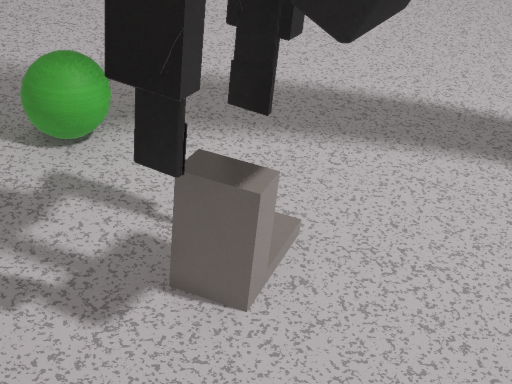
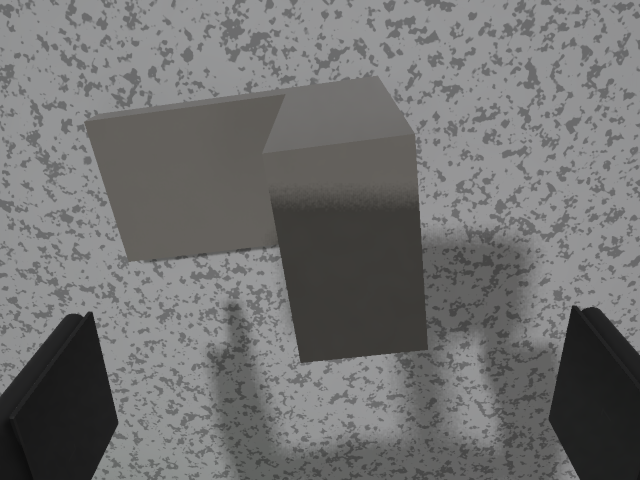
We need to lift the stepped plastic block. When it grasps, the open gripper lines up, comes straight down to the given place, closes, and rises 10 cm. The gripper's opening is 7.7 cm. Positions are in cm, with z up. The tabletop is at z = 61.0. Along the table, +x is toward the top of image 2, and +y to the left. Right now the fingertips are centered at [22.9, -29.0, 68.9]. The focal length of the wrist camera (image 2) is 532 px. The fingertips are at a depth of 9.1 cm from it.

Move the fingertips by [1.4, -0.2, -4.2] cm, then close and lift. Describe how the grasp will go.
It's held firmly, and lifts cleanly.
